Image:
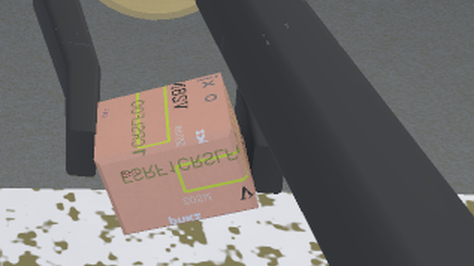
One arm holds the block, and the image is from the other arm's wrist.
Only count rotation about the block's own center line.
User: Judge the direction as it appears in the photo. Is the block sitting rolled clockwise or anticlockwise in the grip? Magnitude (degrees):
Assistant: 21° anticlockwise
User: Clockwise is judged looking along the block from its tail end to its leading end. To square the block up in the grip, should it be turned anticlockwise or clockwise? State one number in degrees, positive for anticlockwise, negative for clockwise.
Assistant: +21
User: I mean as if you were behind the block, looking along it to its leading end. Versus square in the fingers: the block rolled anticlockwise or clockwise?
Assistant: Clockwise
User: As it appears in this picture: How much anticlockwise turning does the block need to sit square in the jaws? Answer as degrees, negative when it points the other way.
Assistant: -21
